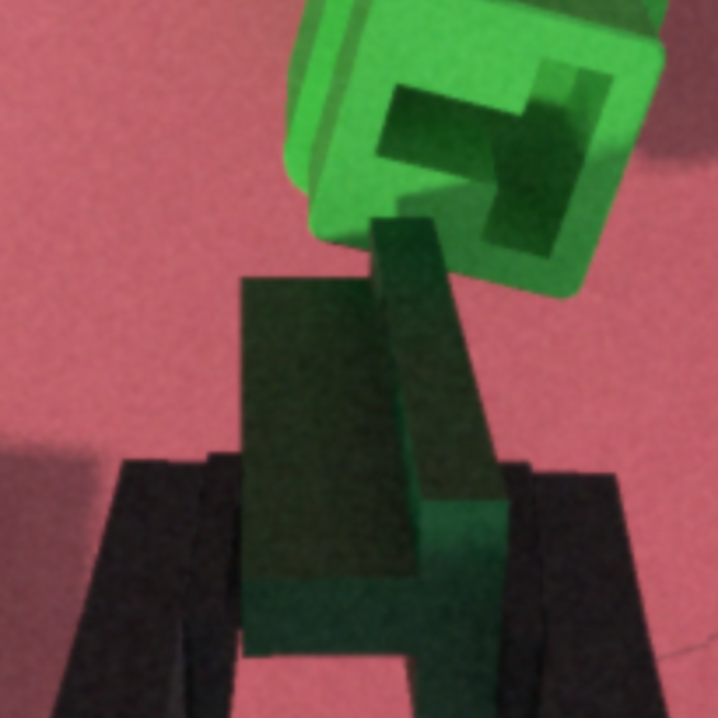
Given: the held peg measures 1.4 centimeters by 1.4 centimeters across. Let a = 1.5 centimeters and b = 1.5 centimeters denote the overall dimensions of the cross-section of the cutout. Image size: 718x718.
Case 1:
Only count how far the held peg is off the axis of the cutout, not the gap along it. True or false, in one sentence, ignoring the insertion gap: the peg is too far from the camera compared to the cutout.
True, it is too far from the camera.
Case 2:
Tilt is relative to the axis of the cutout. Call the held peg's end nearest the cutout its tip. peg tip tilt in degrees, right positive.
-3
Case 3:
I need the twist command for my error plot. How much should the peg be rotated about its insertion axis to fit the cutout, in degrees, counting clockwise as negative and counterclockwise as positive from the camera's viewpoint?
-14°
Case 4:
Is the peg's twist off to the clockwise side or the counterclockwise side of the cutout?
counterclockwise
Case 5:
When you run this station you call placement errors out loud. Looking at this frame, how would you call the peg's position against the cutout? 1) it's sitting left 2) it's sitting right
1
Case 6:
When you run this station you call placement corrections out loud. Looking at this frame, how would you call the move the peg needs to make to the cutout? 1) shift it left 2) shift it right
2
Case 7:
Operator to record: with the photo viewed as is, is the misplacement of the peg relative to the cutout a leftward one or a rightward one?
Leftward
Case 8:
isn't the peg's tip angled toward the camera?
no
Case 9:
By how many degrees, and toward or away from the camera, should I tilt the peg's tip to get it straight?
4 degrees, toward the camera.
